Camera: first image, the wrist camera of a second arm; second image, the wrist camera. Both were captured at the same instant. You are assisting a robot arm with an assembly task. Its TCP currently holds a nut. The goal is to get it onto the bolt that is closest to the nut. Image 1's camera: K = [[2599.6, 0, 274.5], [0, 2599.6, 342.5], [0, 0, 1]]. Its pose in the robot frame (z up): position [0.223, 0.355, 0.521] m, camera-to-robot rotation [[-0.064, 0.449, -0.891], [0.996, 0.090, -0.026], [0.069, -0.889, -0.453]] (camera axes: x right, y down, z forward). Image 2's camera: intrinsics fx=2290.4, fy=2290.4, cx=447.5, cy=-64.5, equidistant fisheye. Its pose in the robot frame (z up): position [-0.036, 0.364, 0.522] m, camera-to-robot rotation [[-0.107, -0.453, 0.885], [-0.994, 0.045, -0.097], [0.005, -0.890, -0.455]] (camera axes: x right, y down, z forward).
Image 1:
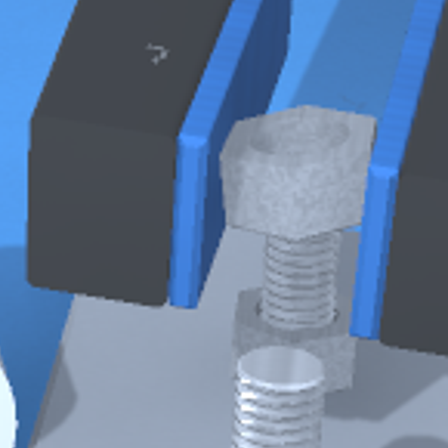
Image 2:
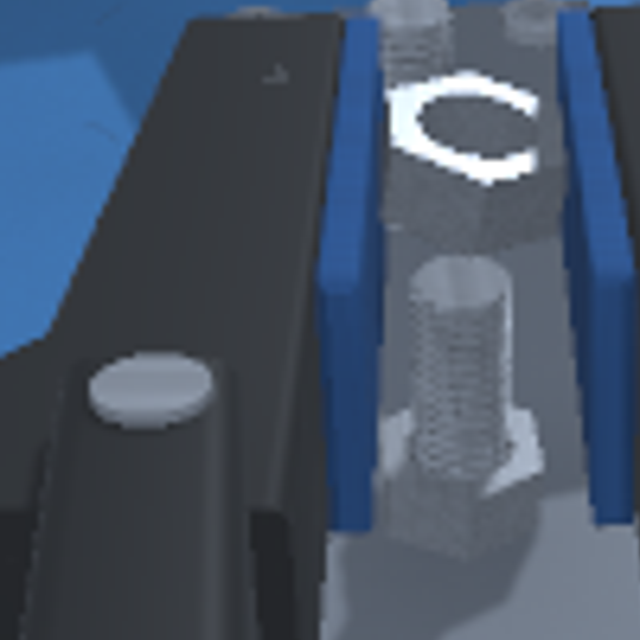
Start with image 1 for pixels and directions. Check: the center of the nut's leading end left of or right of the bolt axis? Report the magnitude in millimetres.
right, 0.7 mm

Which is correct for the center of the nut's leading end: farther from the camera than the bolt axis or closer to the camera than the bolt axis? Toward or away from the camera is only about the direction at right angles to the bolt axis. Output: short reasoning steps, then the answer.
Image 1: lower end at (304, 209), bolt at (281, 365)
Image 2: lower end at (463, 203), bolt at (461, 280)
Let g be the gap along the axis, d the offset away from image 1's camera, and s the offset to the right in image 1
s ≈ 0.7 mm
In image 1 it looks 10.3 mm out along the axis: 0.89 g + 0.46 d = 10.3
In image 2 it looks 4.2 mm out along the axis: 0.81 g - 0.58 d - 0.08 s = 4.2
Solving: g = 8.9 mm, d = 5.1 mm
=> farther

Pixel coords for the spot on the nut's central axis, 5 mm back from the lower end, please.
(298, 137)

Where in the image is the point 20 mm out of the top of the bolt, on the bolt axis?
(304, 77)

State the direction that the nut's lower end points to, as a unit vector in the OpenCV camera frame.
[0.08, 0.90, 0.43]

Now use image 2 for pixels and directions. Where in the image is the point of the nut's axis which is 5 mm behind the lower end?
(478, 126)

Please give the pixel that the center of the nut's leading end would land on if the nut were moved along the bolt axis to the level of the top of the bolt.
(462, 333)

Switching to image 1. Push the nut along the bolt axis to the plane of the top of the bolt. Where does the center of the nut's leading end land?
(294, 331)
